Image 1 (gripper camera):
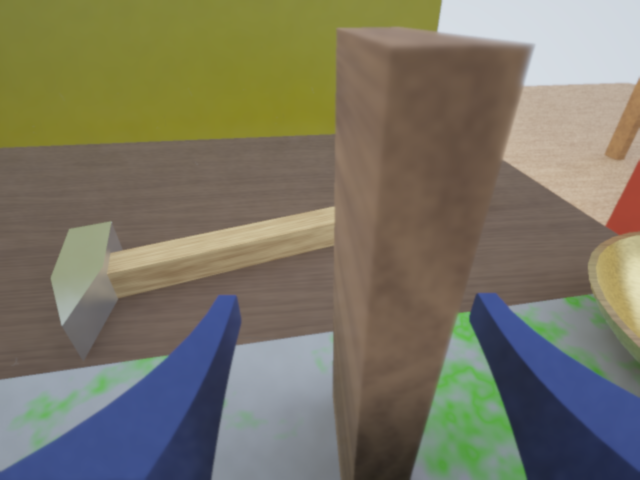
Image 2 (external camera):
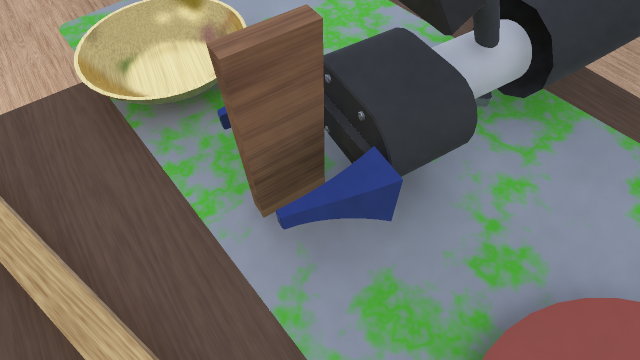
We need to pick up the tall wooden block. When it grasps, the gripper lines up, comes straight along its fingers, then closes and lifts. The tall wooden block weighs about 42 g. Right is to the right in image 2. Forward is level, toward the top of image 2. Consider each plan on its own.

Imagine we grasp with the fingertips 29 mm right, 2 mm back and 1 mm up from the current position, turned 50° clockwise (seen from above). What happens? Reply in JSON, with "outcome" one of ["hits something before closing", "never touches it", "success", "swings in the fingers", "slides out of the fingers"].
{"outcome": "slides out of the fingers"}

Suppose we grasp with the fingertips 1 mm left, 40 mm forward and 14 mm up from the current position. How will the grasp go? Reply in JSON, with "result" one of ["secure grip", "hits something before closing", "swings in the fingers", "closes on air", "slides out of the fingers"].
{"result": "hits something before closing"}

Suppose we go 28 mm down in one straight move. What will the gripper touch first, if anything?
The wrench

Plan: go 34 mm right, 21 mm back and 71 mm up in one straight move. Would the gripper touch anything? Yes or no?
Yes

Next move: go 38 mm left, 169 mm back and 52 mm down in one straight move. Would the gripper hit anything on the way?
Yes.
